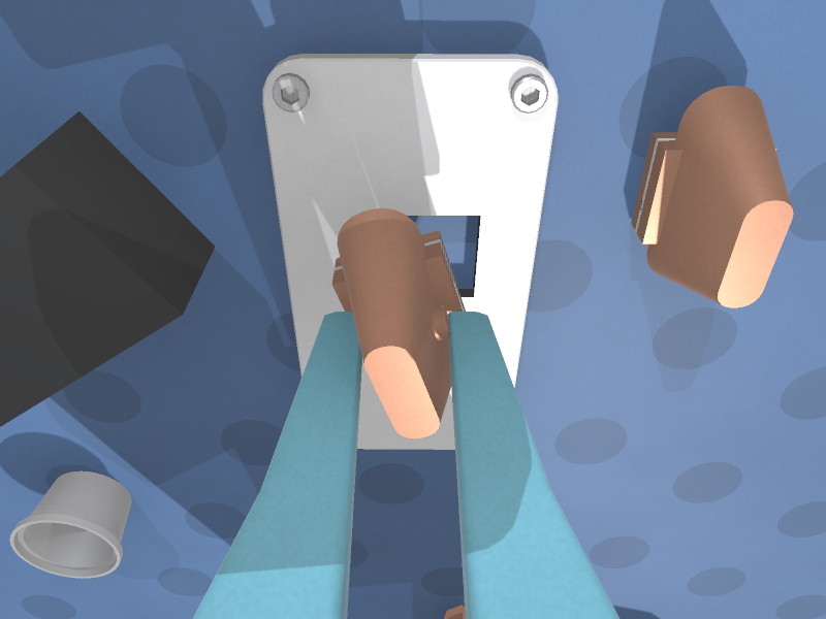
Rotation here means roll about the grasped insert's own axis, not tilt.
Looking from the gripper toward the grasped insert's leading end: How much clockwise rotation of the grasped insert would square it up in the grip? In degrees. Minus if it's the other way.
+18
